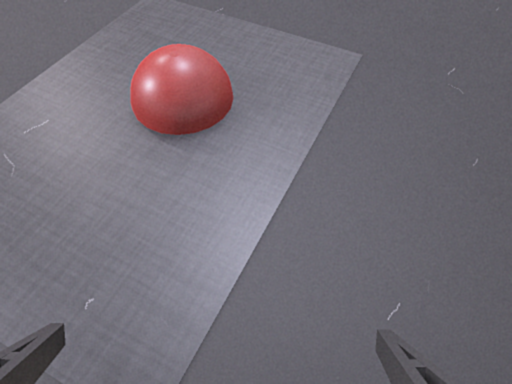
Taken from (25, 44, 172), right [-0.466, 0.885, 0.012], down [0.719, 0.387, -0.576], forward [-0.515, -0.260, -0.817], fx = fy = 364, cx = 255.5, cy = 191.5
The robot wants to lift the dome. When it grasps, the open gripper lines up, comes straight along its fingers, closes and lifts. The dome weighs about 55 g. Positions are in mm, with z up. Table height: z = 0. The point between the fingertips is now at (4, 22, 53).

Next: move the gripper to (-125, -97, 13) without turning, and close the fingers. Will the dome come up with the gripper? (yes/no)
yes
